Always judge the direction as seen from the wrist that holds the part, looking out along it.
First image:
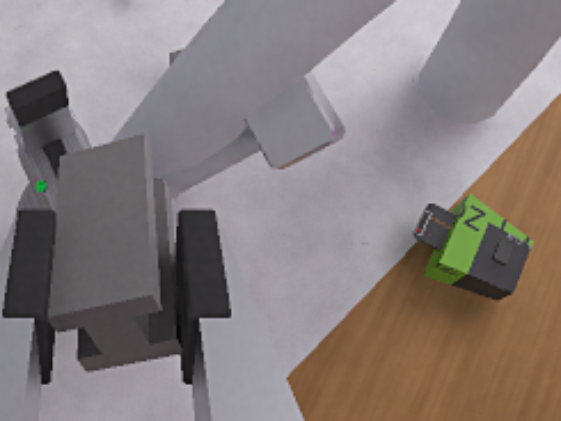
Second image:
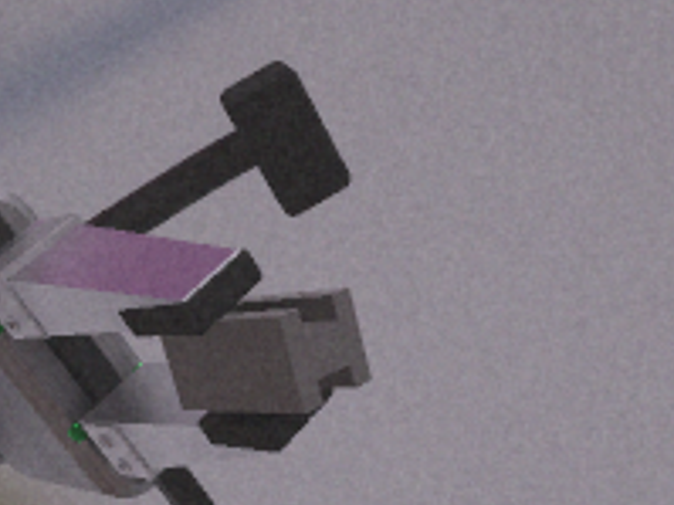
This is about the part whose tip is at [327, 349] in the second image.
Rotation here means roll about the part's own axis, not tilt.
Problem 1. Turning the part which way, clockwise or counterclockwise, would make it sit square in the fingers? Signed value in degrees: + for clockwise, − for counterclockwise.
20
